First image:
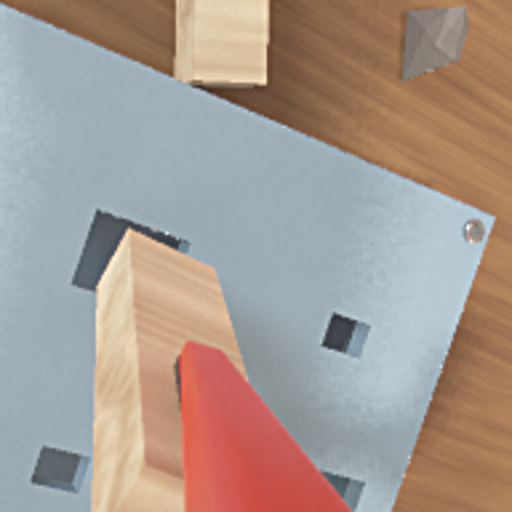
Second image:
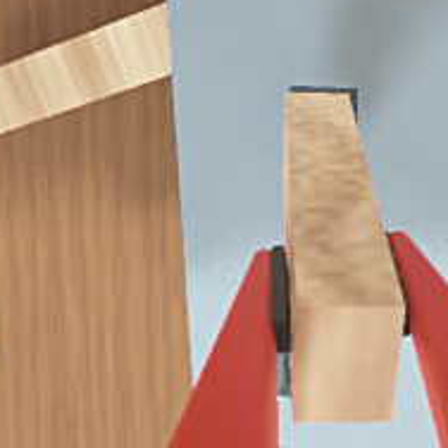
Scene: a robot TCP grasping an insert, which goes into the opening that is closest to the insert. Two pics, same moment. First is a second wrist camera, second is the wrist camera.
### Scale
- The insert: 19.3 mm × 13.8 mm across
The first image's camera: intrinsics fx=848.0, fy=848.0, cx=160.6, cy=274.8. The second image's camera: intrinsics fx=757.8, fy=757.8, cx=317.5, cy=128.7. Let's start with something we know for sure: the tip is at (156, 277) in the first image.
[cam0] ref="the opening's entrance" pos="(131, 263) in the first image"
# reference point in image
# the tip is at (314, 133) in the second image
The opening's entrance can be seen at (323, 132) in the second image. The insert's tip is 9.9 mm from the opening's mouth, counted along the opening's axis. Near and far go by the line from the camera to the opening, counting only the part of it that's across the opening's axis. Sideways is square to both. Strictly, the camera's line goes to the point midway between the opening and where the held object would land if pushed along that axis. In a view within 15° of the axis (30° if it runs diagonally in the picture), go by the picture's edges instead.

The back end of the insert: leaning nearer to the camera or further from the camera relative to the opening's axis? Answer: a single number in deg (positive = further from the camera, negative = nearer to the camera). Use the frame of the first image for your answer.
-7.6
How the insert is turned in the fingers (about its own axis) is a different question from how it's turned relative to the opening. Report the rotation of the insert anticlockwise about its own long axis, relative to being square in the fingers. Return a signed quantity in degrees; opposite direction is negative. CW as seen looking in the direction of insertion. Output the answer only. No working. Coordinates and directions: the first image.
-9.5
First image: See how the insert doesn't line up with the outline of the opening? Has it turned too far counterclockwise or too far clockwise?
clockwise
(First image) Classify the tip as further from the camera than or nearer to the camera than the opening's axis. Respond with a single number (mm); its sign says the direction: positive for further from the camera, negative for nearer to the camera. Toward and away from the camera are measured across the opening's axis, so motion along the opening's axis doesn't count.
+2.5
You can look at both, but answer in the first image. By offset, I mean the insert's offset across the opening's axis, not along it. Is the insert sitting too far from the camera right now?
Yes
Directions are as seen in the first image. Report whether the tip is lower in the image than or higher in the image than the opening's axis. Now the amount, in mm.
lower, 0.8 mm
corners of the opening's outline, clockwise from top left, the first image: (96, 208), (190, 242), (165, 315), (70, 285)
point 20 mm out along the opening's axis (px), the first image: (163, 276)
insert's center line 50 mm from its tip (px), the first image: (174, 416)
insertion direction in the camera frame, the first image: [-0.32, -0.13, 0.94]
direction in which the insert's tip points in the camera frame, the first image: [-0.06, -0.40, 0.91]
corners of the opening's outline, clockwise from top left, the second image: (289, 85), (357, 88), (357, 179), (291, 173)
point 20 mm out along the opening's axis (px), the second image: (296, 157)
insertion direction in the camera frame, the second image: [0.29, -0.26, 0.92]
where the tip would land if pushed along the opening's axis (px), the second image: (327, 122)
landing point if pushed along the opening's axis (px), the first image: (141, 271)
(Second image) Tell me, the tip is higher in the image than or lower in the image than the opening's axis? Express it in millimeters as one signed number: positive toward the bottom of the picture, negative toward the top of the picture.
-2.5
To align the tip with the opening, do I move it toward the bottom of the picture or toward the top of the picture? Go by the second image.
down
